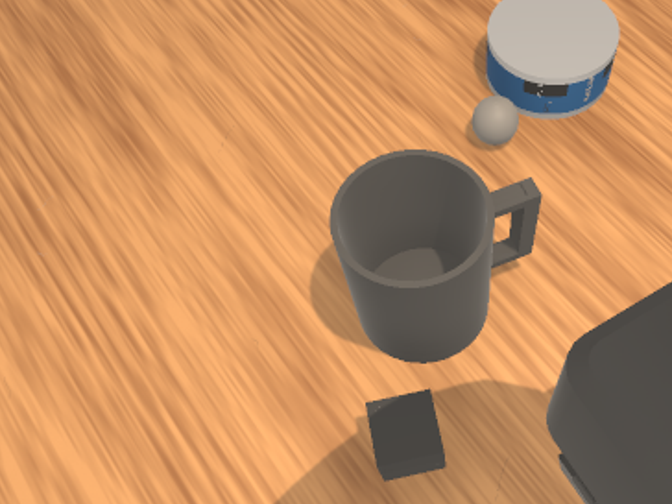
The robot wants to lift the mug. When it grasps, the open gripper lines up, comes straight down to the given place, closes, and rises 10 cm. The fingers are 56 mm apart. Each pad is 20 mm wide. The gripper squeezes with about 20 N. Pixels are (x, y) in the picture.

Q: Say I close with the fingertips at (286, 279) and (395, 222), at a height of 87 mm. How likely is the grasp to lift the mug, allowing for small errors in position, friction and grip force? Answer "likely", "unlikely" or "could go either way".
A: could go either way
